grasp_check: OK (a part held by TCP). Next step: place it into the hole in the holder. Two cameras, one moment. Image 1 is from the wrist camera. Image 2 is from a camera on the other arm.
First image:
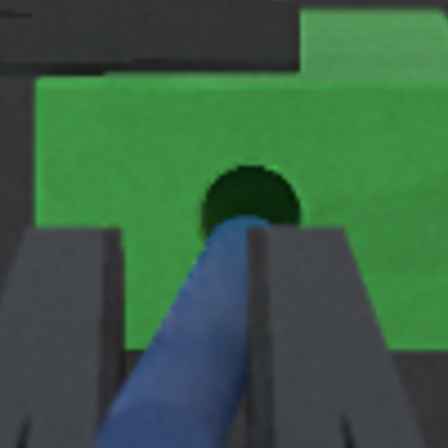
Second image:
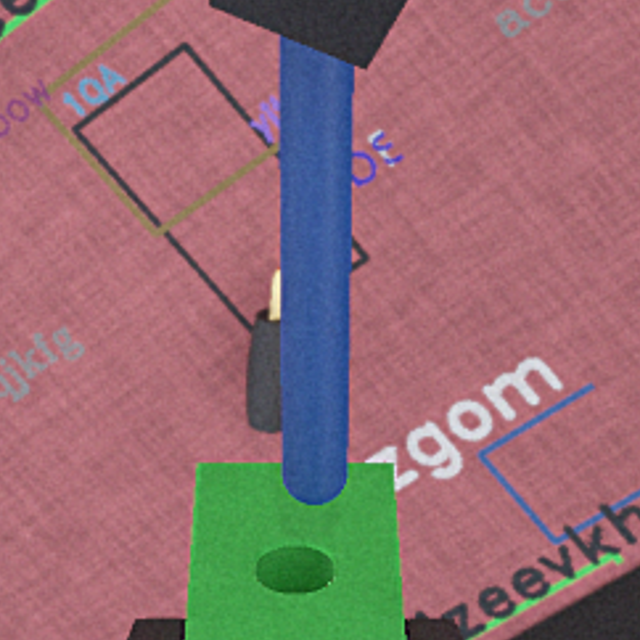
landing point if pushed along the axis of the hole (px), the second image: (314, 566)
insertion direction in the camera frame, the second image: [0.00, 0.86, 0.51]
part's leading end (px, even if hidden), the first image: (249, 254)

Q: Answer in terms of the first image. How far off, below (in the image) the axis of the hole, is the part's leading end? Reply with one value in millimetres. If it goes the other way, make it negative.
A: 1.6
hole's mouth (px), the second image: (295, 566)
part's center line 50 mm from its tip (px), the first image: (190, 381)
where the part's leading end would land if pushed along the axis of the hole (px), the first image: (250, 240)
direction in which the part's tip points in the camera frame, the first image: [0.09, 0.02, 1.00]
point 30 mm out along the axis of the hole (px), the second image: (295, 242)

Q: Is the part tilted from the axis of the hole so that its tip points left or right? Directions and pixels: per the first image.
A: right
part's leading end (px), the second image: (314, 497)
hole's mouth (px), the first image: (251, 216)
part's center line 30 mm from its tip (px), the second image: (316, 168)
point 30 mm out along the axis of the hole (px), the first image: (243, 278)
